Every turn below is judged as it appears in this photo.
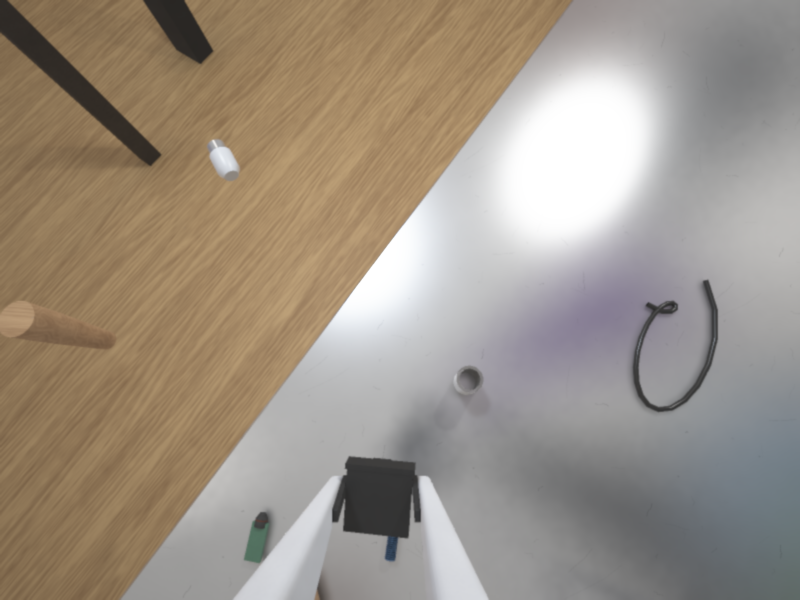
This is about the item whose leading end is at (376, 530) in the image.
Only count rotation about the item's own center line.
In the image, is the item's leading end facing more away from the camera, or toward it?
Away
